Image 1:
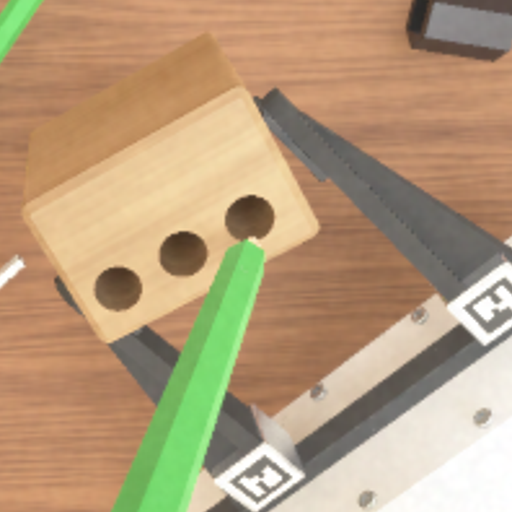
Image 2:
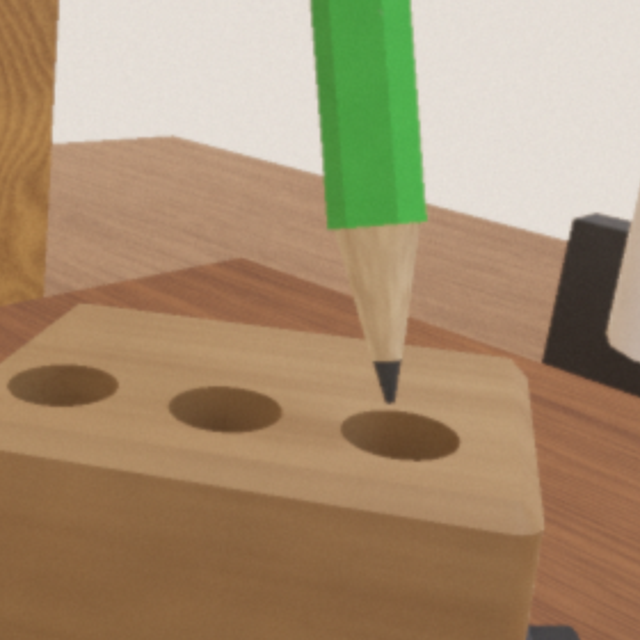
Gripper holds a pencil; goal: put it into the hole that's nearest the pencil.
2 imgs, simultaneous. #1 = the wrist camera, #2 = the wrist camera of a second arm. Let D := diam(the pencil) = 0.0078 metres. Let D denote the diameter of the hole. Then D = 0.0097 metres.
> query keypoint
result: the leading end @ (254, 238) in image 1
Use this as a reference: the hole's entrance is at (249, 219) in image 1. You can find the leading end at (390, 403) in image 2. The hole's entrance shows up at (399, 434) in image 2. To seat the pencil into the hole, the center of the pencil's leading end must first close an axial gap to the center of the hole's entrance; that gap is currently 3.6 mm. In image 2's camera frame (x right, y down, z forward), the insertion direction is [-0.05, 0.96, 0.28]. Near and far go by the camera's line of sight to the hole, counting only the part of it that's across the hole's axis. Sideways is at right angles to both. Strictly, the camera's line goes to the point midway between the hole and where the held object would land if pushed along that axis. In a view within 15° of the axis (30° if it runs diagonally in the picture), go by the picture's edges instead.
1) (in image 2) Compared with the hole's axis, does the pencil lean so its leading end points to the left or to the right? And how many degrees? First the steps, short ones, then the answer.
Leading end at (390, 403)
30 mm back along its center line: (361, 18)
If it were straight, that would be at (432, 9)
The difference has a component of 73.5 px to the left
At about 13.7 px/mm, that's 73.5 / 13.7 = 5.4 mm
Its rear end leans asin(5.4 / 30) = 10° that way, so its leading end points to the right
Answer: Right, 10°
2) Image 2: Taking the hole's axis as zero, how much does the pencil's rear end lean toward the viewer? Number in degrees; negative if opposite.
-12
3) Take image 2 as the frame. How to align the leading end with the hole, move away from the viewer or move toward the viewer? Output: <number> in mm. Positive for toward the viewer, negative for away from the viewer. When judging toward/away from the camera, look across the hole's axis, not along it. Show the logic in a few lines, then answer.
Image 2: leading end at (390, 403), hole at (399, 434)
Image 1: leading end at (254, 238), hole at (249, 219)
Let g be the gap along the axis, d the offset away from image 2's camera, and s the offset to the right in image 2
s ≈ -1.0 mm
In image 2 it looks 2.3 mm out along the axis: 0.91 g + 0.41 d = 2.3
In image 1 it looks 3.7 mm out along the axis: 0.37 g - 0.92 d - 0.12 s = 3.7
Solving: g = 3.6 mm, d = -2.4 mm
Answer: -2.4
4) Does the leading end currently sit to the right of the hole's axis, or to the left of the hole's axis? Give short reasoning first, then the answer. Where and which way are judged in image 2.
Leading end at (390, 403), hole at (399, 434)
Gap along the axis ≈ 3.6 mm
Pushed straight in, it lands at (385, 444)
Its miss has a component of 12.8 px to the left
Scale that way ≈ 12.58 px/mm
Offset = 12.8 / 12.58 = 1.0 mm
Answer: Left
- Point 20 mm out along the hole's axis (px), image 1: (266, 257)
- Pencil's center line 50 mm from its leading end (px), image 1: (219, 329)
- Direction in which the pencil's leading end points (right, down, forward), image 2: [0.08, 0.99, 0.06]
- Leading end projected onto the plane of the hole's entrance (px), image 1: (251, 231)
